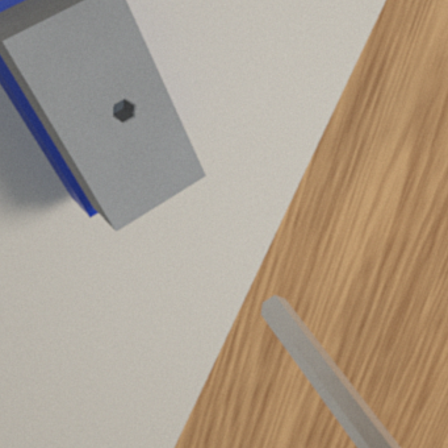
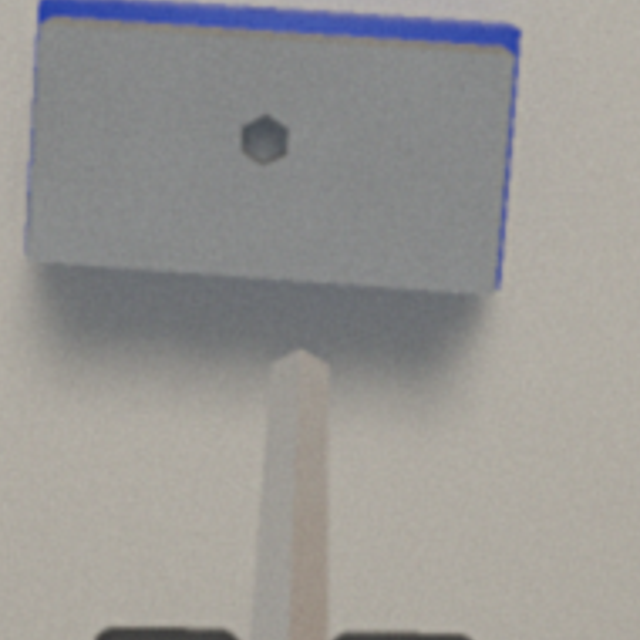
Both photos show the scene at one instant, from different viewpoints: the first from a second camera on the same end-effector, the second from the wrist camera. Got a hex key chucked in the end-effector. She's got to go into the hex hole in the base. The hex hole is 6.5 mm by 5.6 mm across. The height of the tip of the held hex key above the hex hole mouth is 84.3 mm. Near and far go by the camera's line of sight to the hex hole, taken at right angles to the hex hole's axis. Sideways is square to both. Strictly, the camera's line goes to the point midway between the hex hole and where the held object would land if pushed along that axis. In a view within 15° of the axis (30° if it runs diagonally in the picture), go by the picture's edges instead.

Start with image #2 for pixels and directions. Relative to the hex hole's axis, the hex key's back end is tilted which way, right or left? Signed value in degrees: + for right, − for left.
-1
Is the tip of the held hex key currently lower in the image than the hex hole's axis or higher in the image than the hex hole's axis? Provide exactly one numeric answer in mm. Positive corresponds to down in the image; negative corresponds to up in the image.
10.0
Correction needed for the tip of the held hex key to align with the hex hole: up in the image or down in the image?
Up
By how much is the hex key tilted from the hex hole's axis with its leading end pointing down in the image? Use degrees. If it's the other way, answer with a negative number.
-8
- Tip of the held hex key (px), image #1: (272, 305)
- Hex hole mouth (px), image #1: (124, 111)
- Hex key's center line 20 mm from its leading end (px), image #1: (319, 368)
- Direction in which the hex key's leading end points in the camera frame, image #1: [-0.52, -0.55, 0.65]
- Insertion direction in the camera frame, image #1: [-0.63, -0.48, 0.61]
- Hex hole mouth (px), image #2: (264, 142)
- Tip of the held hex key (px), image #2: (299, 378)
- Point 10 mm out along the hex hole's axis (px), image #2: (262, 152)
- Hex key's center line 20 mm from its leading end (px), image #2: (296, 473)
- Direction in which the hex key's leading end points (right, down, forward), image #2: [0.08, -0.25, 0.97]
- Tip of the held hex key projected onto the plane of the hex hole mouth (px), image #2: (302, 220)
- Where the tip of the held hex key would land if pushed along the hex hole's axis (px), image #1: (100, 146)
